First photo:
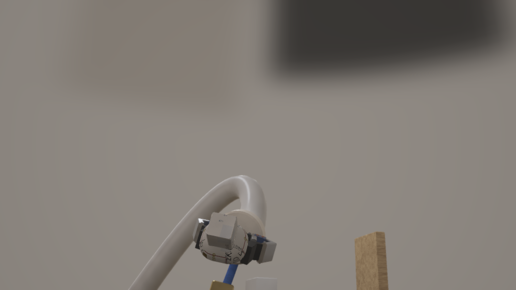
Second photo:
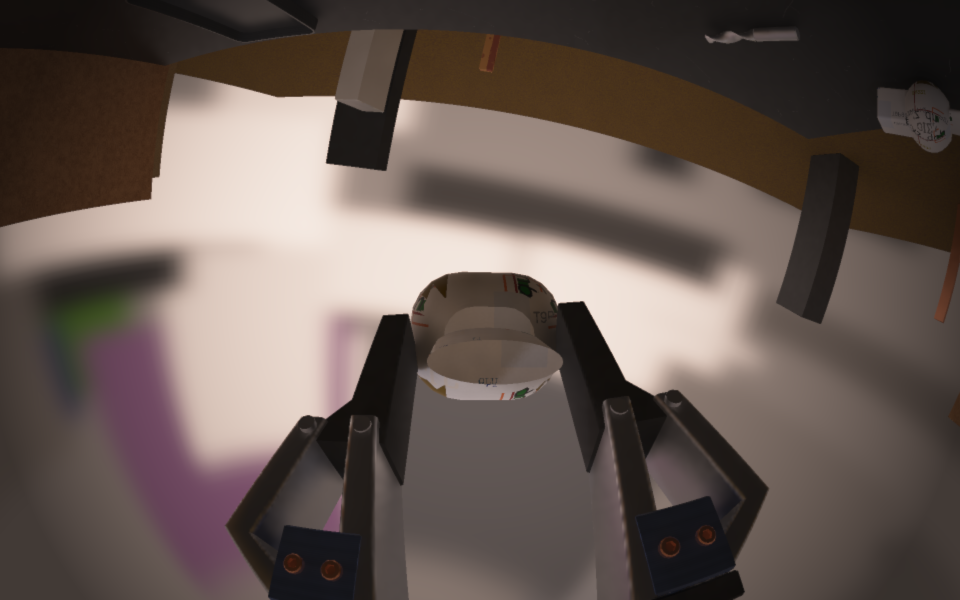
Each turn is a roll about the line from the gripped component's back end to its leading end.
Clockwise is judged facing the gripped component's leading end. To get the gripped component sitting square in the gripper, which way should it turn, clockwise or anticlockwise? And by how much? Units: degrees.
Clockwise, 5°

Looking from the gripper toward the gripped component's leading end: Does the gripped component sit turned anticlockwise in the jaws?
No

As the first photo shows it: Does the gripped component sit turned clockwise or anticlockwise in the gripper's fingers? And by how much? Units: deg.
Anticlockwise, 5°

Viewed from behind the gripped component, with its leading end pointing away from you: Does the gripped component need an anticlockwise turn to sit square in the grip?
Yes
